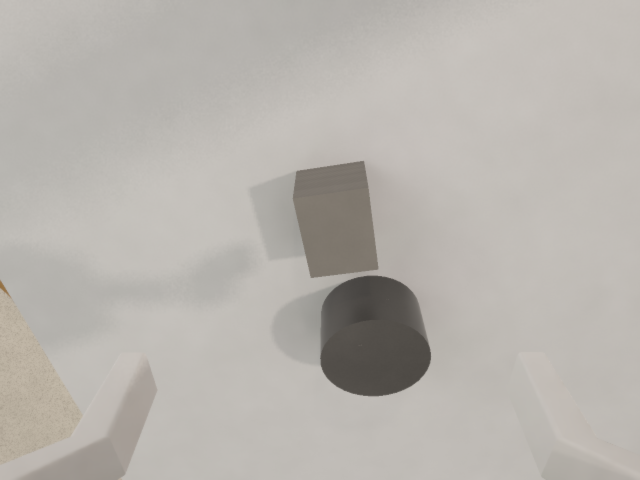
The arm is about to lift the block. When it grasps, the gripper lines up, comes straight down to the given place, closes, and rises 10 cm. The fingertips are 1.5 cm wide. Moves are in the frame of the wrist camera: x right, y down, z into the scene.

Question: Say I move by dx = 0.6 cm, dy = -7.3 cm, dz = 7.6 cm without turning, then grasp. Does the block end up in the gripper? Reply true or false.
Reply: false

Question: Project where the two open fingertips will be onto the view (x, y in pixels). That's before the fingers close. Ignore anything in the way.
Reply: (230, 153) and (451, 150)
